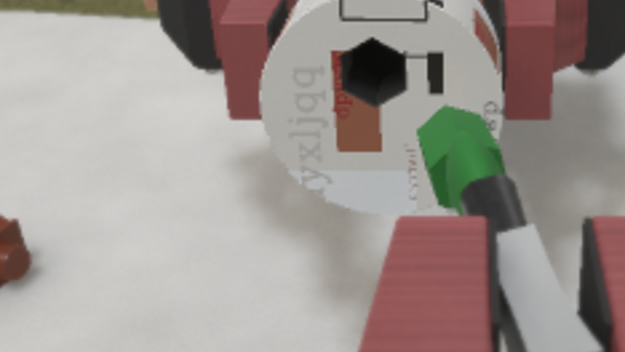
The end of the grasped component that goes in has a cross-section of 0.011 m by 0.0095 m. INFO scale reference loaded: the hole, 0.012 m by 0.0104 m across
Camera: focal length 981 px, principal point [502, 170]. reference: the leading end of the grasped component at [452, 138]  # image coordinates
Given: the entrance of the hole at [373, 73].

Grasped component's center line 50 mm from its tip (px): [527, 308]
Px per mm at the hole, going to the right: 6.0
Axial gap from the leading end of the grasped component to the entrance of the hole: 26.1 mm
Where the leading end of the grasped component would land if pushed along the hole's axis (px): [455, 72]

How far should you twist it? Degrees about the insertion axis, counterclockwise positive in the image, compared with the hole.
-12

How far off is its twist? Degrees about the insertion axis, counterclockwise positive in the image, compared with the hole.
+12

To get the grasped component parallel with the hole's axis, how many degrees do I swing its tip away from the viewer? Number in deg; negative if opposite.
-7

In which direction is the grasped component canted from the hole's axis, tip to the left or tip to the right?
Left

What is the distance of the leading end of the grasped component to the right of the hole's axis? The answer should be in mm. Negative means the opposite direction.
13.5

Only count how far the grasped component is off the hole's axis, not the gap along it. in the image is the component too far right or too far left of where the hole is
too far right
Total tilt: 11 deg
